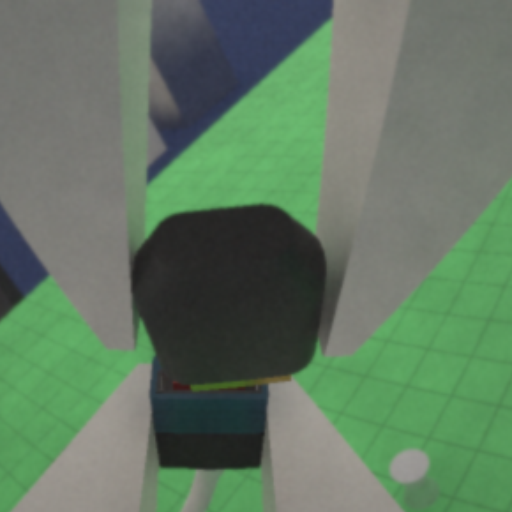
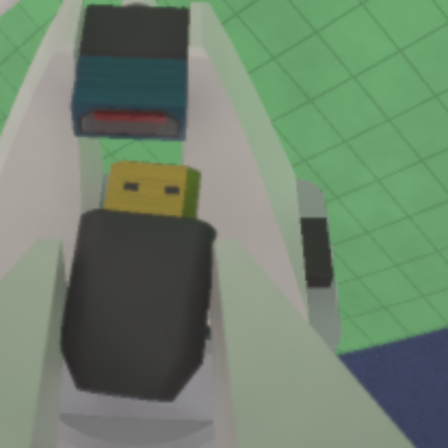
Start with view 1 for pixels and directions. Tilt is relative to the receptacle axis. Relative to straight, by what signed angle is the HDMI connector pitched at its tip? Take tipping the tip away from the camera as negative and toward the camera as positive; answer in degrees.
-15°

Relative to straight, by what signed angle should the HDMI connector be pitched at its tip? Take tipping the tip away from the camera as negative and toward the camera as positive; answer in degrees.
+15°

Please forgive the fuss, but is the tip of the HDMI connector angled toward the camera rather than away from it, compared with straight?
No

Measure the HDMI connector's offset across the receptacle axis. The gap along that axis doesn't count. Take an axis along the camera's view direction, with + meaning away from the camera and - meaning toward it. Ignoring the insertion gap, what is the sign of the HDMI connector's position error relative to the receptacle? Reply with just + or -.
-

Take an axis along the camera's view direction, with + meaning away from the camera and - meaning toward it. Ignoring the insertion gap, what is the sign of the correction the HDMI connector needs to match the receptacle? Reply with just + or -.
+

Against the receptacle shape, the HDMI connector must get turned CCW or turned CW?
CW

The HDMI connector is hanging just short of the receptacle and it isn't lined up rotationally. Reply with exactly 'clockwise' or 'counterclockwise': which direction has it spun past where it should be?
counterclockwise

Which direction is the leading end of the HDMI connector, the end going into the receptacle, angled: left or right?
right

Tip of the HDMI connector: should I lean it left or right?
Left.

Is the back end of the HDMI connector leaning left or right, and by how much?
Left, 4°

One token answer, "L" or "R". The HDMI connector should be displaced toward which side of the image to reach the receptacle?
L
